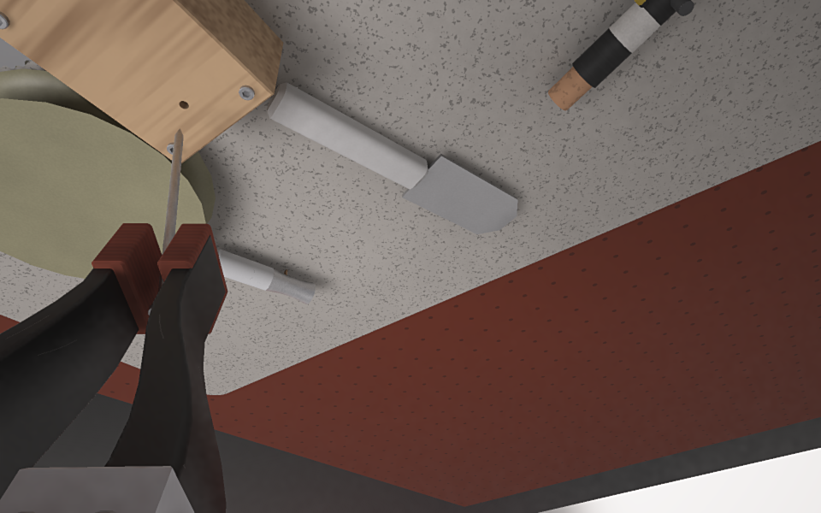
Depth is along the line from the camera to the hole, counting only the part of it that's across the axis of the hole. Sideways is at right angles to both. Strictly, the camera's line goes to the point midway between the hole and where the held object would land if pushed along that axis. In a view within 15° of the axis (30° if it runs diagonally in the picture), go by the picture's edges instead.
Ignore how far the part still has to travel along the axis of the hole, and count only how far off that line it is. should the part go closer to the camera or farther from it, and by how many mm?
closer to the camera, 2.0 mm
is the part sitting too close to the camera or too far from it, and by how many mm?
too far from the camera, 2.0 mm
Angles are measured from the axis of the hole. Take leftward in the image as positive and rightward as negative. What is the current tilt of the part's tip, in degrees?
8°
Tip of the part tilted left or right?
Left
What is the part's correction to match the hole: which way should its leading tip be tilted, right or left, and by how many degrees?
Right, 8 degrees
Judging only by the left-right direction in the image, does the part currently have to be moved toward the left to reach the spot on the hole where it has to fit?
Yes
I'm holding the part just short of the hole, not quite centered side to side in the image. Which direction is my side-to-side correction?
Leftward.
